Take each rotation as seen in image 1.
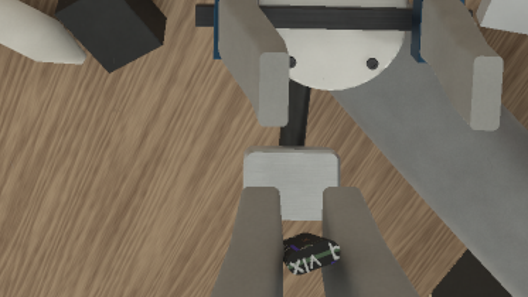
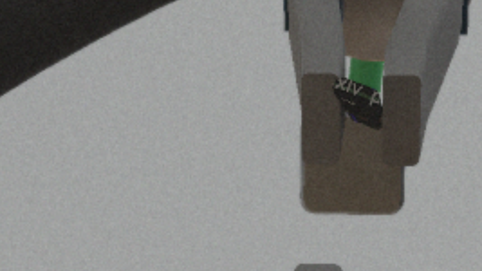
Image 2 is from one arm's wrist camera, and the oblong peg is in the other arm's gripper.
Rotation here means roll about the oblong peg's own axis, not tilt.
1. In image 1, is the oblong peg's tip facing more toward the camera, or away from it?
away

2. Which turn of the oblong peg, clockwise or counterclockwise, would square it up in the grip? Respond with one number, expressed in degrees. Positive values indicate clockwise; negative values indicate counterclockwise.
19.5
